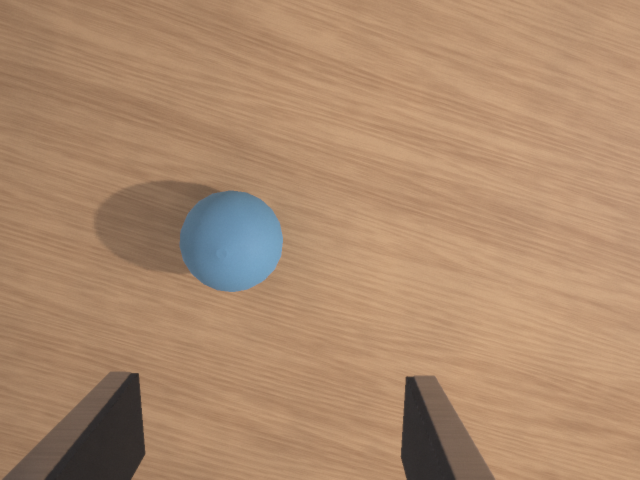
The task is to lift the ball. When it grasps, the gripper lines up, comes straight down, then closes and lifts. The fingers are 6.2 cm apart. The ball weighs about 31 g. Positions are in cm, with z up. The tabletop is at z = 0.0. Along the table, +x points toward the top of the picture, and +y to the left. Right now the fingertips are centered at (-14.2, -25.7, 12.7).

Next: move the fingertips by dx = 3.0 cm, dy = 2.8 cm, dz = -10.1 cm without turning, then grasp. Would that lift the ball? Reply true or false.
true

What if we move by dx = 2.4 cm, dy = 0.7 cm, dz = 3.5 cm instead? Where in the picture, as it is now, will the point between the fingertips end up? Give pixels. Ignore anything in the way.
(196, 413)

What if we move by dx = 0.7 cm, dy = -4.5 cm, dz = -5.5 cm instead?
(414, 305)

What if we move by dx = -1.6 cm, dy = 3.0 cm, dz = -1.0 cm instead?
(167, 446)

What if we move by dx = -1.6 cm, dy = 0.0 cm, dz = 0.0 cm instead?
(274, 473)

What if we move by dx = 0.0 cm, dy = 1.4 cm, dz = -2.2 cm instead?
(231, 369)

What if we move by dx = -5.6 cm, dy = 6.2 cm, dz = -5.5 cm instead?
(131, 457)
